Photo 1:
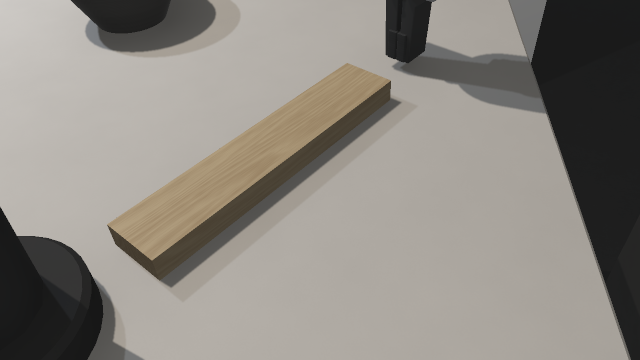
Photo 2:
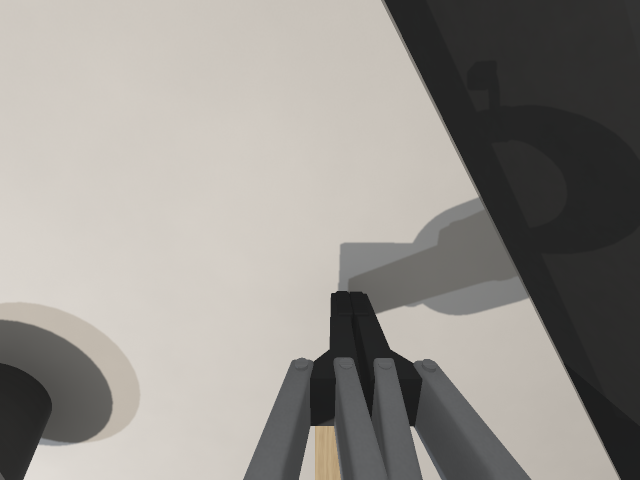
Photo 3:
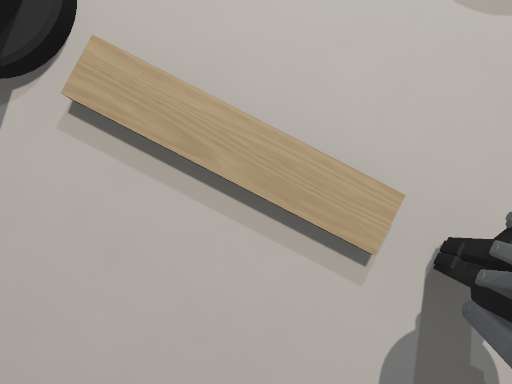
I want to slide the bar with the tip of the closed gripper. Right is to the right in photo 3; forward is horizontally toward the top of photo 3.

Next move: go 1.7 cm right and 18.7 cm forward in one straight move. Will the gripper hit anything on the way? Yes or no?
Yes
